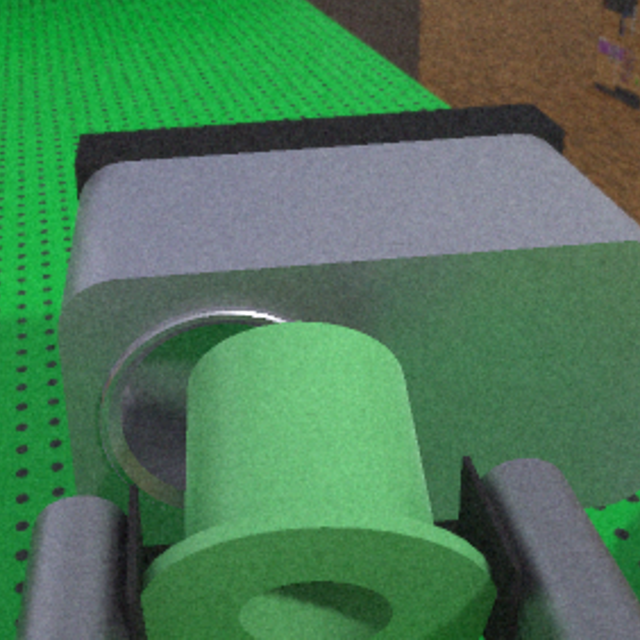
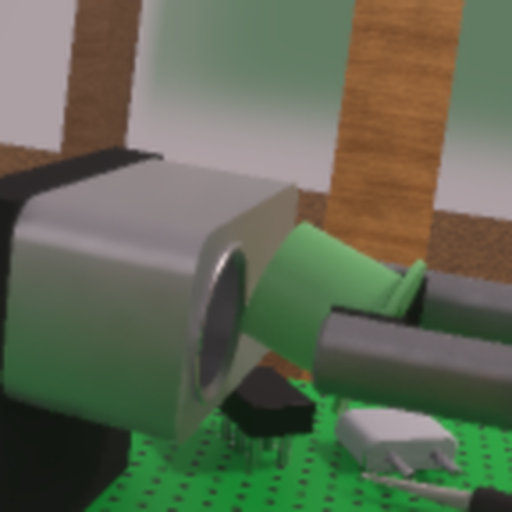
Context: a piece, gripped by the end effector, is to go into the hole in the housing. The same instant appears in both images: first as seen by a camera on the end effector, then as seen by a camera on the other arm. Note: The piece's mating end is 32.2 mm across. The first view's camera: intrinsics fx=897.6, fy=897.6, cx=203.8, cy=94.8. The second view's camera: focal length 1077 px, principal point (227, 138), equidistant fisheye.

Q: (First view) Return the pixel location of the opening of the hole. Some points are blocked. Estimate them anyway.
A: (225, 421)
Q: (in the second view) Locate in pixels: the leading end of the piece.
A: (274, 277)
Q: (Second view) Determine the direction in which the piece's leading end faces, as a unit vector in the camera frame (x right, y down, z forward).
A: [-0.84, -0.46, 0.28]
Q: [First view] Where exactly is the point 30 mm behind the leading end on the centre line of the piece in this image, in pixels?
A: (314, 604)
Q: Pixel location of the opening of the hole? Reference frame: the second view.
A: (224, 324)
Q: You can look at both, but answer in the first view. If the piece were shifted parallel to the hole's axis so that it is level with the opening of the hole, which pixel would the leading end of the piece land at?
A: (286, 356)
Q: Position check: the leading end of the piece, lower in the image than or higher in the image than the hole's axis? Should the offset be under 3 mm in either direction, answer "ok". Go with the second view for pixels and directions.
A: Higher
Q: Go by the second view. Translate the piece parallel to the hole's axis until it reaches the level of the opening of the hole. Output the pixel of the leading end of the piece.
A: (242, 271)
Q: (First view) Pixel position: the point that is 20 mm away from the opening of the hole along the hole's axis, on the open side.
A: (237, 516)
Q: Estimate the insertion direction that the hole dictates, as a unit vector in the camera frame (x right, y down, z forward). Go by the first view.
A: [-0.06, -0.33, 0.94]
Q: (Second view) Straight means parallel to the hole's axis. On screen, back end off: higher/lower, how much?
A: Lower, 19°
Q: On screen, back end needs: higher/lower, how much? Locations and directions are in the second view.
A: Higher, 19°
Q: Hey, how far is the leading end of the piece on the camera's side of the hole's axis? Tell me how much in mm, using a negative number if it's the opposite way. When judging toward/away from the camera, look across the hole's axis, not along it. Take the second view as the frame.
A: -6
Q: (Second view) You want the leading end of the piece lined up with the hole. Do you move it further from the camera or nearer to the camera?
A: Nearer
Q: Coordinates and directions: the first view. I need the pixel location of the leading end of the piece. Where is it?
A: (295, 390)
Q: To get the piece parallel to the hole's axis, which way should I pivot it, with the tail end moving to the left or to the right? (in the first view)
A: Right
